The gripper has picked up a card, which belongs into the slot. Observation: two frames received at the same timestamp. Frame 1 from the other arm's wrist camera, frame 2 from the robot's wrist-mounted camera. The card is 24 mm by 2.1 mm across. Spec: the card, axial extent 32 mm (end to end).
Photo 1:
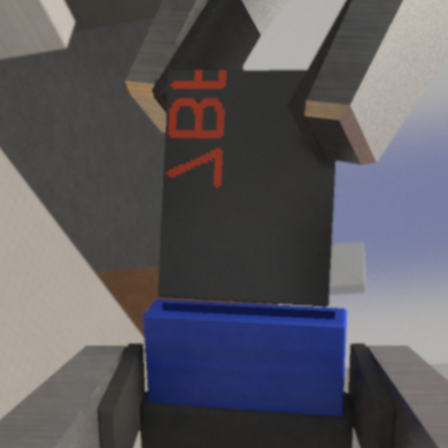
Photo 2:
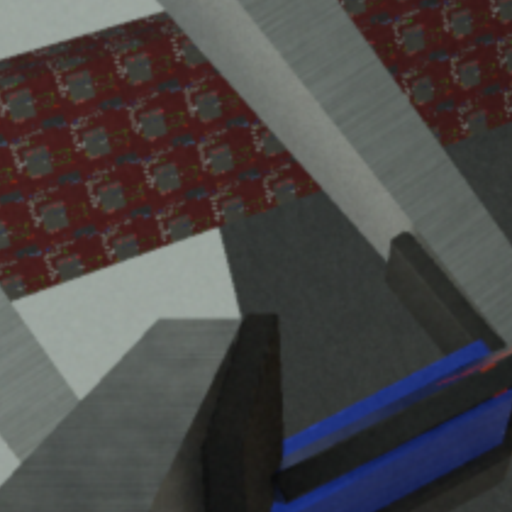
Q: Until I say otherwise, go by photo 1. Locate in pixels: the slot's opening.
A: [245, 310]
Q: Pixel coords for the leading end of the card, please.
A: [242, 301]
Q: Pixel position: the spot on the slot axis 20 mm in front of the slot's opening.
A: [243, 168]
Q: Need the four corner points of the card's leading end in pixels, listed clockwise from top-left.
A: [157, 297], [162, 296], [329, 306], [328, 307]
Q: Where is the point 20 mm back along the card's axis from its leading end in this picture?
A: [249, 158]
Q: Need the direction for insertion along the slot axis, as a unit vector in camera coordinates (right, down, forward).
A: [0.01, 0.95, 0.32]
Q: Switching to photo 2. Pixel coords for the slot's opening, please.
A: [365, 435]
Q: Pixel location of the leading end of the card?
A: [368, 427]
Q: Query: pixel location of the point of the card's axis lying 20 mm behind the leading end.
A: [409, 416]
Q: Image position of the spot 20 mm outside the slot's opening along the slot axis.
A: [367, 351]
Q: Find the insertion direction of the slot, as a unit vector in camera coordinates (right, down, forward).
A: [-0.02, 0.47, 0.88]
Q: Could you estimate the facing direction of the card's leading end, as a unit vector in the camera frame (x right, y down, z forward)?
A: [-0.17, 0.20, 0.97]
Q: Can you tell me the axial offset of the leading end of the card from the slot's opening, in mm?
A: 1.4
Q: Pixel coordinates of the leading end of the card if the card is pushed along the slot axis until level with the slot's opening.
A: [368, 432]
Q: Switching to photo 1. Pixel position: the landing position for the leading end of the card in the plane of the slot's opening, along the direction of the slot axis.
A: [242, 310]
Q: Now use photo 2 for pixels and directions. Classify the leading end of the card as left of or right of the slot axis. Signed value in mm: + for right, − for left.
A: 0.2
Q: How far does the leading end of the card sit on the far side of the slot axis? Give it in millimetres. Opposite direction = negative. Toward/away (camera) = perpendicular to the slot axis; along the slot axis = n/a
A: 0.3
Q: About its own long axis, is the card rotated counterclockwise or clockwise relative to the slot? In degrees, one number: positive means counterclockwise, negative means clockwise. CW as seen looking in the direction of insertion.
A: -1
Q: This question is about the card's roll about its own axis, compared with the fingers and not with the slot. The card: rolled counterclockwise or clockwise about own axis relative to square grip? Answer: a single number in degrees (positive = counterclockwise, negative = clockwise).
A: 27
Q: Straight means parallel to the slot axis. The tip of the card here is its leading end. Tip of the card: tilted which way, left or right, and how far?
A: 9° to the left
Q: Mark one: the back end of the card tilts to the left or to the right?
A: right
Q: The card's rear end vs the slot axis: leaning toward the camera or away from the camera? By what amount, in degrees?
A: 16 deg toward
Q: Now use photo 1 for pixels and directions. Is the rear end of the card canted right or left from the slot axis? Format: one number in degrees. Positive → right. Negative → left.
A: 4
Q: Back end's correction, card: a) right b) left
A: b
